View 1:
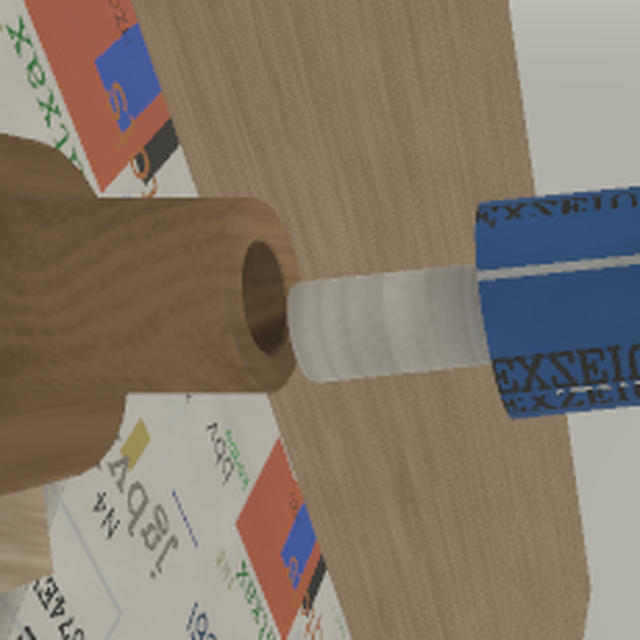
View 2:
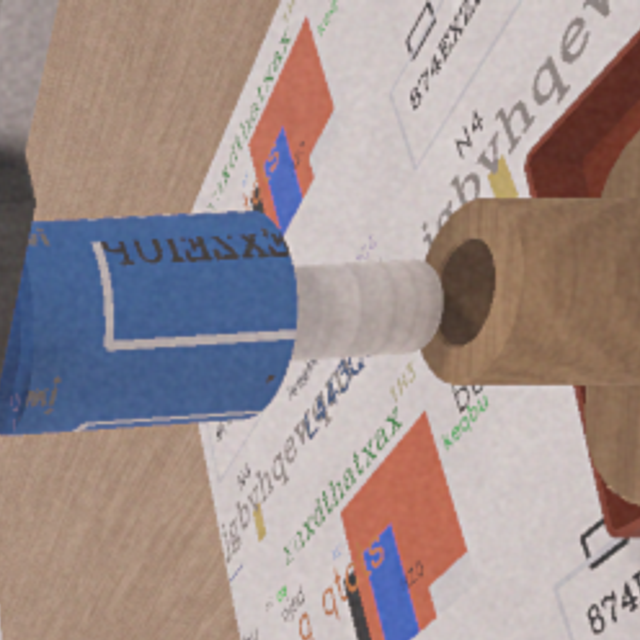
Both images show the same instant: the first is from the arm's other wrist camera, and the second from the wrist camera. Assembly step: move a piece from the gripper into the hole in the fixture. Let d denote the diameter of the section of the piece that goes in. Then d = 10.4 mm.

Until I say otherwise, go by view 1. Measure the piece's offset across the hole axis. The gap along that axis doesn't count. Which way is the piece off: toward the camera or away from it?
Away from the camera, 1 mm.
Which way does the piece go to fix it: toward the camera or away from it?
Toward the camera, 1 mm.
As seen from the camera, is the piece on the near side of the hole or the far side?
far
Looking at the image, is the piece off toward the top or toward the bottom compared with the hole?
It's off toward the bottom of the image.
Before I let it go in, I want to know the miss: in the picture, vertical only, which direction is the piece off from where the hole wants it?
Down
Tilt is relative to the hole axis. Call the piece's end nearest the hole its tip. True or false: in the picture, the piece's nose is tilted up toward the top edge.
False
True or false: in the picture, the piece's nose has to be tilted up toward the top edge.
True
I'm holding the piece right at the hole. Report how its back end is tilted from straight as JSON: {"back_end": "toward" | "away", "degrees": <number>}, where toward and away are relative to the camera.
{"back_end": "away", "degrees": 4}
